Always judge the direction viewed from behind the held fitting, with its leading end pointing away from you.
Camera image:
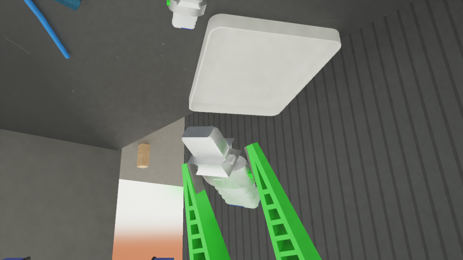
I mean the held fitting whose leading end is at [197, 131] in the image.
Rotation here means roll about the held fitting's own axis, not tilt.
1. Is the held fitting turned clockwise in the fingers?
No

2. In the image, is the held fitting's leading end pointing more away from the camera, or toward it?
Toward
